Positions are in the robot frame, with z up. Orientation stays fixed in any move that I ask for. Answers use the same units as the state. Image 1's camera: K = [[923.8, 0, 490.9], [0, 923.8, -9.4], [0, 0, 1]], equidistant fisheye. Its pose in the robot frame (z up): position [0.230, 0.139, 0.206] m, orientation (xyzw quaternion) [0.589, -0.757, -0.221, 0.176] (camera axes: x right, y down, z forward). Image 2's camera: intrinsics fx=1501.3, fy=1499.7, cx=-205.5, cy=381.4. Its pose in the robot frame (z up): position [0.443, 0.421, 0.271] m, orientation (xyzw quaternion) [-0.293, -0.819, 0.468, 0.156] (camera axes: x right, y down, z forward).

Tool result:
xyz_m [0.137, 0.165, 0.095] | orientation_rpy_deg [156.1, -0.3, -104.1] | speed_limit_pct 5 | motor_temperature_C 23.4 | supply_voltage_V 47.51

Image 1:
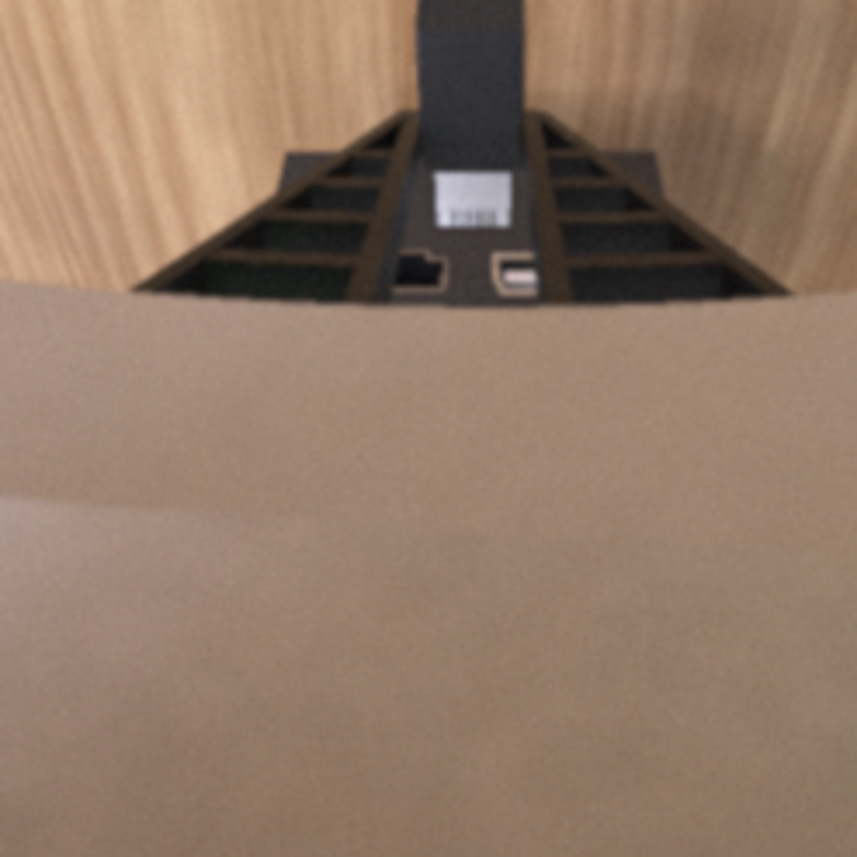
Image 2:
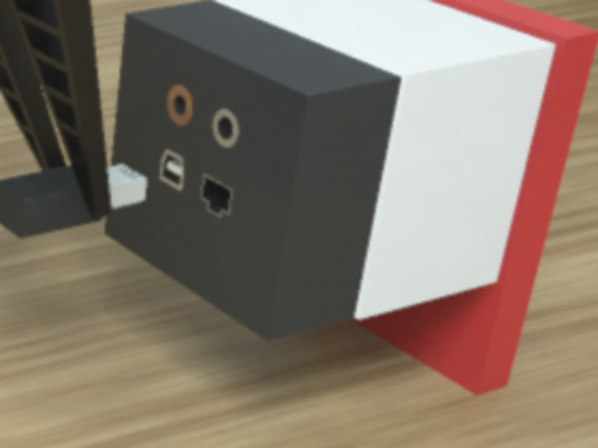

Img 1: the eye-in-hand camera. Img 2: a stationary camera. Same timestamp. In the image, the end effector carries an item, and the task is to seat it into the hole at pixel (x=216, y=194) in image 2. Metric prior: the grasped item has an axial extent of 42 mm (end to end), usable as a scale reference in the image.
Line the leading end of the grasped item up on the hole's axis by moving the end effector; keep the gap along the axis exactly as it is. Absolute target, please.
[0.140, 0.177, 0.092]
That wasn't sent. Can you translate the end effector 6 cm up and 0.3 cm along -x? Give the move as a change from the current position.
[-0.003, 0.000, 0.060]
